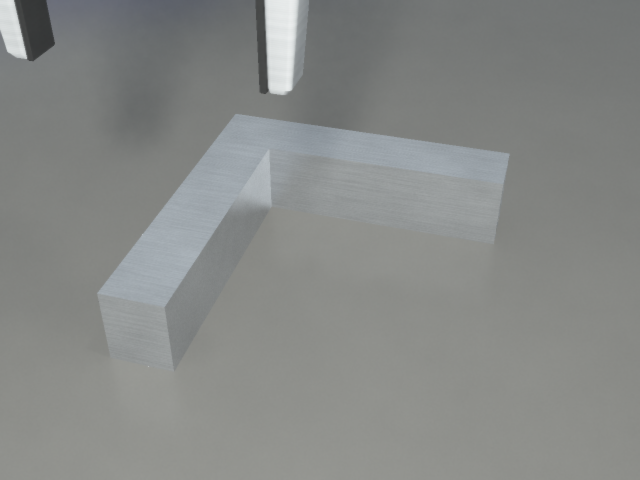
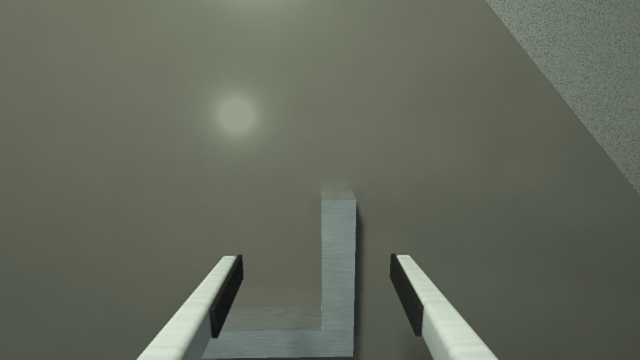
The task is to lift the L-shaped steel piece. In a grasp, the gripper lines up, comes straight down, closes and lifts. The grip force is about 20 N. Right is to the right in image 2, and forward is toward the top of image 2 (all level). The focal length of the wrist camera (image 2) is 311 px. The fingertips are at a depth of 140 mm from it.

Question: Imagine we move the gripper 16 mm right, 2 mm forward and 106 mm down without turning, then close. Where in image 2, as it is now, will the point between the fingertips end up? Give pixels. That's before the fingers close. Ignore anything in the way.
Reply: (337, 197)

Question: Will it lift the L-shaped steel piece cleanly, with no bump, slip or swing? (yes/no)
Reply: no
